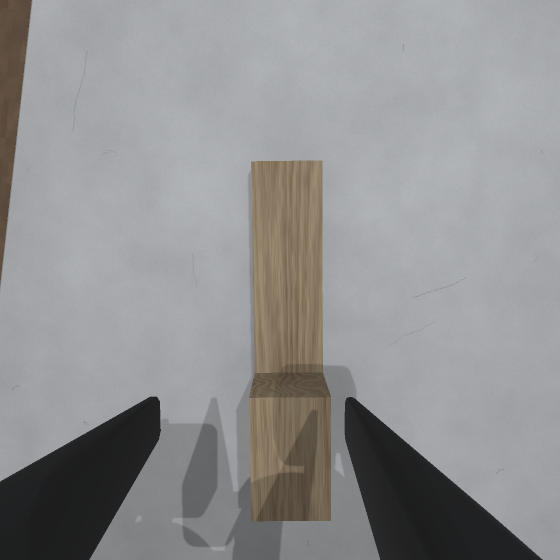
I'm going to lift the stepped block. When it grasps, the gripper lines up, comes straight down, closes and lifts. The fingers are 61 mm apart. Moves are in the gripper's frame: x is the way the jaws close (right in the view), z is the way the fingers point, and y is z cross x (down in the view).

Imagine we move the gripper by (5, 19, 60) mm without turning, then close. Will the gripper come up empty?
No.

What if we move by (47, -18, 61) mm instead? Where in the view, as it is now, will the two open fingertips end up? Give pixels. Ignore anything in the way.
(295, 325) and (417, 326)

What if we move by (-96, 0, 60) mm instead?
(12, 360) and (132, 360)

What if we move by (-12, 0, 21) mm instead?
(149, 390) and (304, 391)

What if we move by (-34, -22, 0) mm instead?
(56, 351) and (242, 352)

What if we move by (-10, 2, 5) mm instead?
(136, 413) and (311, 414)

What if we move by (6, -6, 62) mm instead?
(214, 348) and (334, 349)
